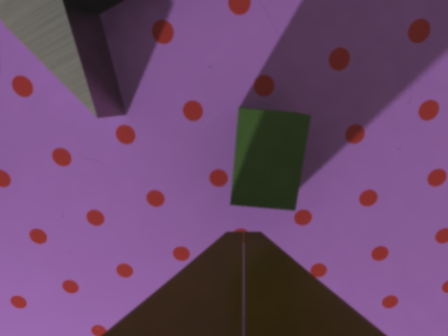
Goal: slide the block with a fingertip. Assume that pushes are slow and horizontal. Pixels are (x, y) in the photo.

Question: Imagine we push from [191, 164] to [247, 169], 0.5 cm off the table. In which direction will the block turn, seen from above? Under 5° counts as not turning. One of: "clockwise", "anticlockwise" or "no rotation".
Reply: anticlockwise

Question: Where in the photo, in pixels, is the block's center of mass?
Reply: [265, 155]
